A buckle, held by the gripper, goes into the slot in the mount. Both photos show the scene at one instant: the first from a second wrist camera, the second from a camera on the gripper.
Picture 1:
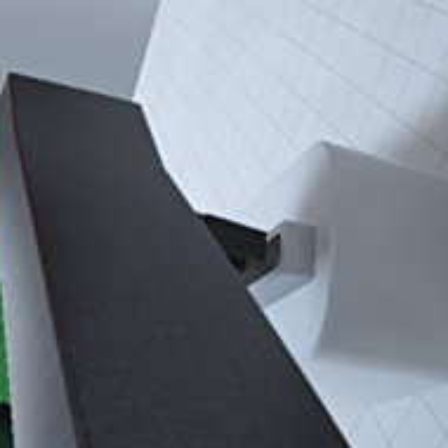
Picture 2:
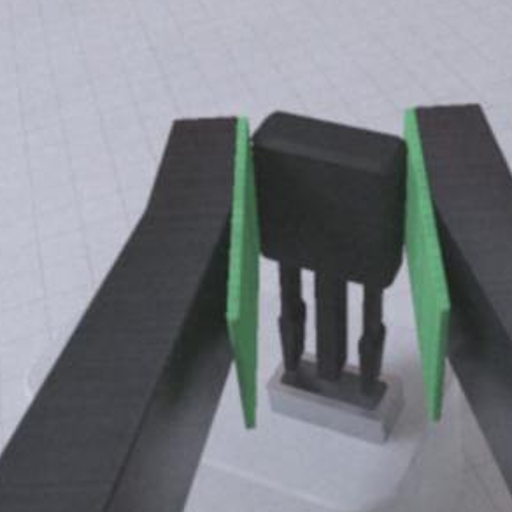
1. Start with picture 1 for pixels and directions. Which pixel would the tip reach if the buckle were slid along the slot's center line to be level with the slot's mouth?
[258, 263]

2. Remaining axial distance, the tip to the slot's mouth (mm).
3 mm

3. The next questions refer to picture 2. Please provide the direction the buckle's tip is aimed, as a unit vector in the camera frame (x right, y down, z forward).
[0.04, 0.79, 0.61]

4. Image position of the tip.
[332, 371]

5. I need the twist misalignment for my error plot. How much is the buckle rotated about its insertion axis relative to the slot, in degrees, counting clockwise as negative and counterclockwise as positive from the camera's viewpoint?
3°

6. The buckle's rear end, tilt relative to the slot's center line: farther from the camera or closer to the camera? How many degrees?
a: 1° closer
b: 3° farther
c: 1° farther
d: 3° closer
d

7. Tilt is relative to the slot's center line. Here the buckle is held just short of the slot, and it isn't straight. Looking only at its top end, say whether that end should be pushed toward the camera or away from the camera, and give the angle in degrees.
Away from the camera, 3°

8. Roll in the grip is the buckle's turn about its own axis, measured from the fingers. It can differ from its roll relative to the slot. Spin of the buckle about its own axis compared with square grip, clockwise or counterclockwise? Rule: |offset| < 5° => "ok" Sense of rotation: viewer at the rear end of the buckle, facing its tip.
Clockwise

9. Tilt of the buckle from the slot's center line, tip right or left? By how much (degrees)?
6° left

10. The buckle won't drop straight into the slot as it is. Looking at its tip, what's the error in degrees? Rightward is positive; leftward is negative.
-6°

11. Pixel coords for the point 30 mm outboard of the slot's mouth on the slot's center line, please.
[310, 247]

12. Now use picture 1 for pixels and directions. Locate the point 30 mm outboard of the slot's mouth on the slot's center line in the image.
[98, 229]

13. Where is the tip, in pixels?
[243, 260]

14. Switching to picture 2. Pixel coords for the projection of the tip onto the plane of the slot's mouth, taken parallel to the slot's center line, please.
[334, 382]

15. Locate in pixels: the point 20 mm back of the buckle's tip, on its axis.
[331, 285]

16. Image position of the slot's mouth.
[333, 383]

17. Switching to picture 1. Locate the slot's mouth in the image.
[258, 264]

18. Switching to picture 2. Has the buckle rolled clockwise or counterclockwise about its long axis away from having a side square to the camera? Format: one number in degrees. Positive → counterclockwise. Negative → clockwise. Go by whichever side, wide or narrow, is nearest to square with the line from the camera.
-22
